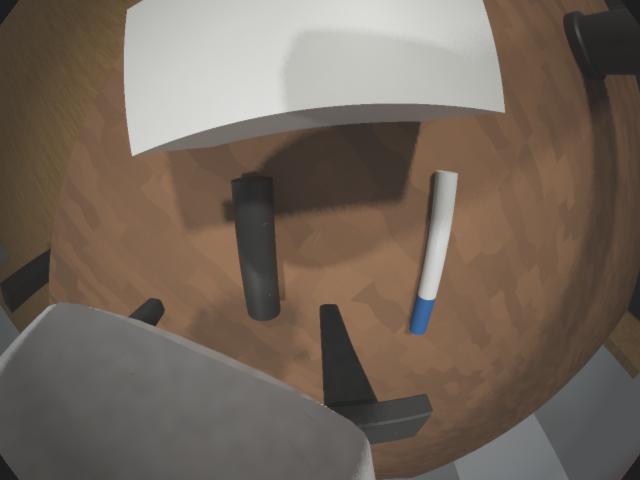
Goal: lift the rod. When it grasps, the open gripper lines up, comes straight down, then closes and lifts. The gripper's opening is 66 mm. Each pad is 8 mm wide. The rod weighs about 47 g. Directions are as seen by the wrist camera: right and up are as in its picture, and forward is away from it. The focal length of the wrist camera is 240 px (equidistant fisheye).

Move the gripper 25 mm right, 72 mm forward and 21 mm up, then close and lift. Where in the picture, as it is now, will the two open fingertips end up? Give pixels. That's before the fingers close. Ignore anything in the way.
(258, 249) and (357, 247)

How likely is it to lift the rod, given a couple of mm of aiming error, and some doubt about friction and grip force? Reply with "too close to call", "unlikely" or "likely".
unlikely
